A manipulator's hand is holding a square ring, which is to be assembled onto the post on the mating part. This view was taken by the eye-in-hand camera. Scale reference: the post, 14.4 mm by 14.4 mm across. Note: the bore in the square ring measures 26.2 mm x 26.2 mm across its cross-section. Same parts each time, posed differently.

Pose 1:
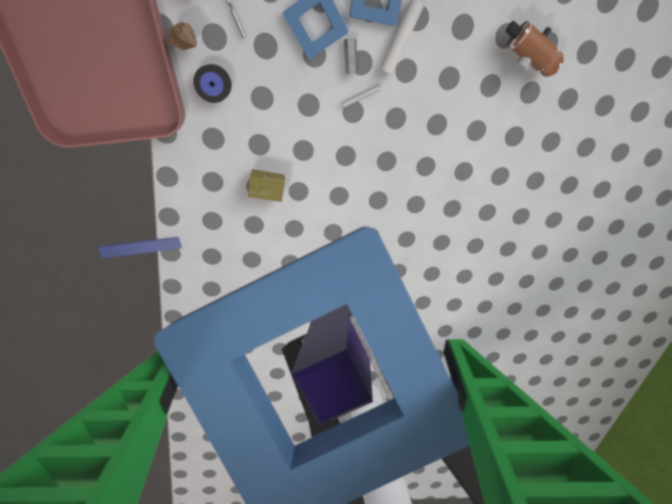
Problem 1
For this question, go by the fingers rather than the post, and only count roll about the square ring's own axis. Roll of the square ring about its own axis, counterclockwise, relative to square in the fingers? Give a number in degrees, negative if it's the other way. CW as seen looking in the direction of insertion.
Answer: 26.3

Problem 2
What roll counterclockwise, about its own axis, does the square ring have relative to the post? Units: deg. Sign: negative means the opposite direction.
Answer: 0.2

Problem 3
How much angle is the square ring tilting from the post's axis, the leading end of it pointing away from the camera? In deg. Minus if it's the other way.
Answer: 2.3

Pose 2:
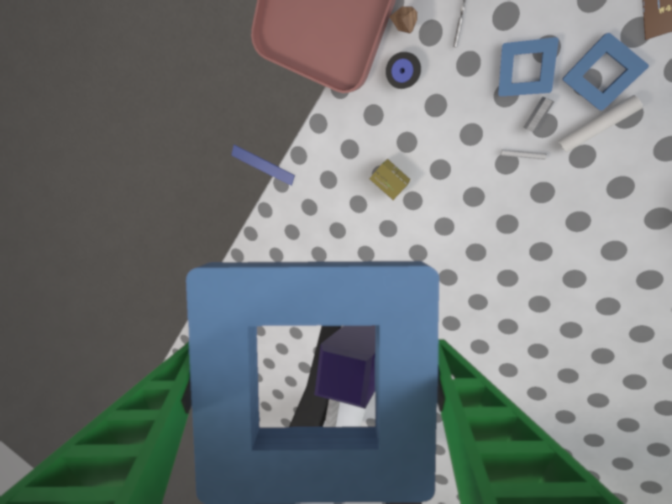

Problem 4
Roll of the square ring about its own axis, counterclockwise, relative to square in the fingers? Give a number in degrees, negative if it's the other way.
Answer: 0.0

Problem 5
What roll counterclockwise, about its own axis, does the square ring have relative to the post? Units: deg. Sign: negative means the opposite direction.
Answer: 7.3

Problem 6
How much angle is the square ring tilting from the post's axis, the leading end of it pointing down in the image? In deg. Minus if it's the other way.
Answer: -3.9

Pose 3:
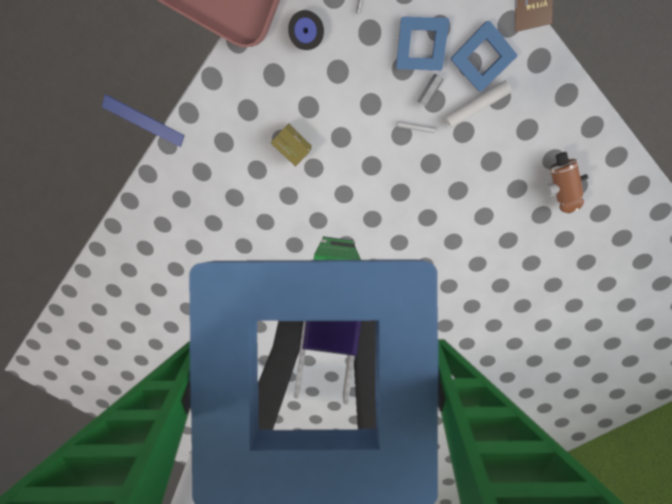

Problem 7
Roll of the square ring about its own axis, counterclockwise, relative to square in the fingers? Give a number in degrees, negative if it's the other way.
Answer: 0.0

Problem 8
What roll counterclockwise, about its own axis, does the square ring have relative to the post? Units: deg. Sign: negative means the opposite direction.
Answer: 8.0

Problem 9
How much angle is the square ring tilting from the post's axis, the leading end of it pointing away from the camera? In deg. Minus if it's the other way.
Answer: 4.7

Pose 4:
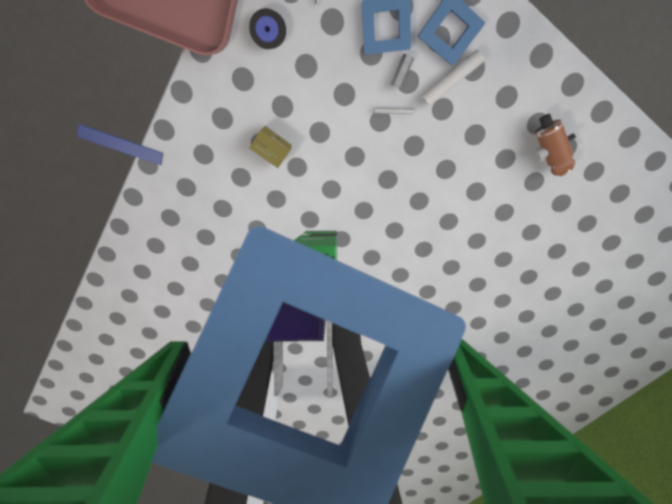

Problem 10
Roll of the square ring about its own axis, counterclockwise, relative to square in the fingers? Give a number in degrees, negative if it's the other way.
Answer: -25.3

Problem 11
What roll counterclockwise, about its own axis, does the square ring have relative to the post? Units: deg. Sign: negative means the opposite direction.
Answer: -25.6

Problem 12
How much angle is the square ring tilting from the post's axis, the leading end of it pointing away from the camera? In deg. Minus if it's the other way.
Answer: 5.5

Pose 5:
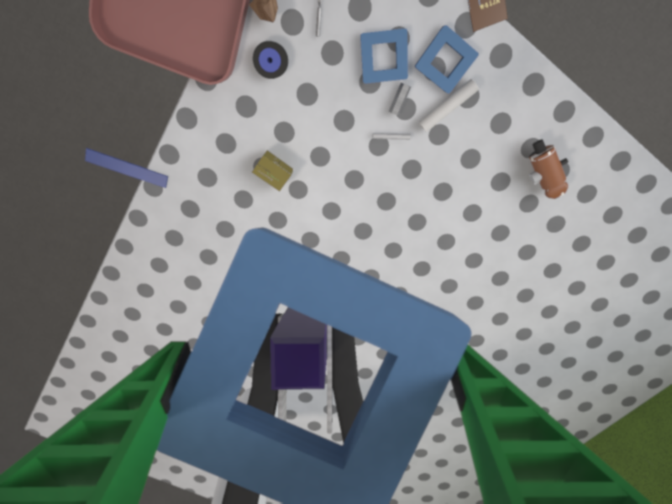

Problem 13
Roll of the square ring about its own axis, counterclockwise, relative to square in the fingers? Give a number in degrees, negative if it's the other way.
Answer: -25.2

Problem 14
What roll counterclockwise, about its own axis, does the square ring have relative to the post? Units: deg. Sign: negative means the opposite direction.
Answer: -25.2

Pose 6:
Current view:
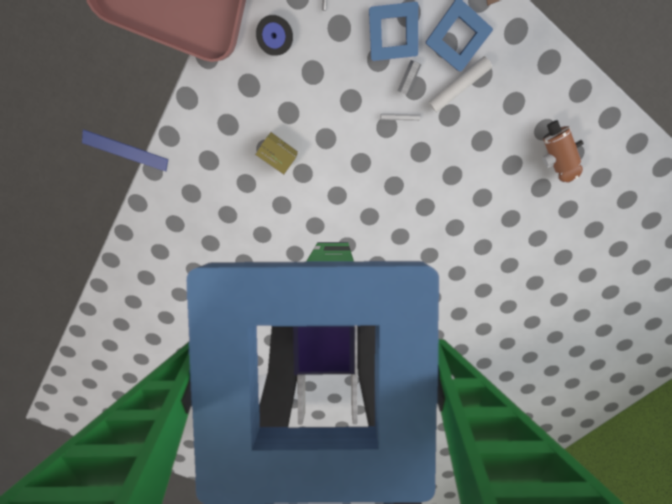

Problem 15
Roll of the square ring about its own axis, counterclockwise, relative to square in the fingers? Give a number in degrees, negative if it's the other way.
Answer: 0.0

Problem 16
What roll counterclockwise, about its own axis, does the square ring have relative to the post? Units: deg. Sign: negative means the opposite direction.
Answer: 0.0

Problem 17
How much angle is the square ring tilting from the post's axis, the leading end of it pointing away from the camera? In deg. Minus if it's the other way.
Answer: 0.0

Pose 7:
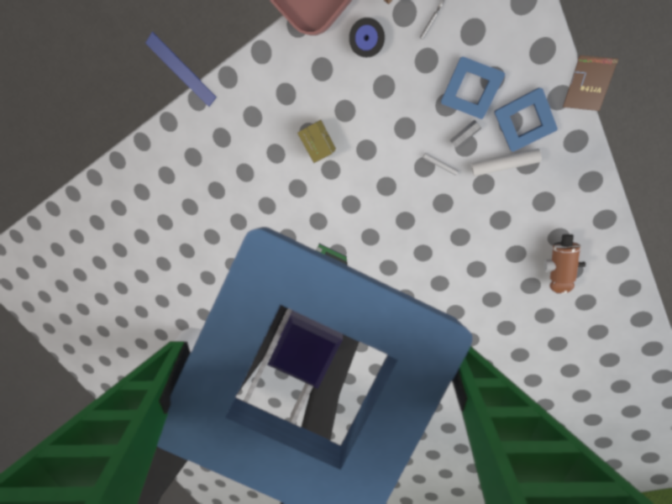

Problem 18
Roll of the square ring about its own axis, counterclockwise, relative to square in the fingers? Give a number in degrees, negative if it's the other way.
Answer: -26.3

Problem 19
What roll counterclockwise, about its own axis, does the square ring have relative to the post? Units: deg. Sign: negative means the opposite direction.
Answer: 0.0

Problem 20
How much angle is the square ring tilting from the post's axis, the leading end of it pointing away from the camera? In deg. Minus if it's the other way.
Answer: -0.1

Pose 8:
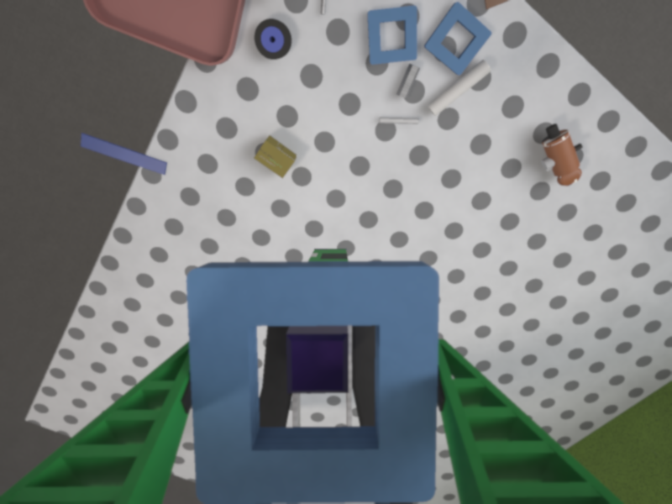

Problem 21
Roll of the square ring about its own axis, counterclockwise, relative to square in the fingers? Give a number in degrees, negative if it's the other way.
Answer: 0.0

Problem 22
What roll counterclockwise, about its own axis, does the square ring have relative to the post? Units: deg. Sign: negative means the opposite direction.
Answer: 0.0

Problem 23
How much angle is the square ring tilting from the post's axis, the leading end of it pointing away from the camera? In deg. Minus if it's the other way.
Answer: 0.0
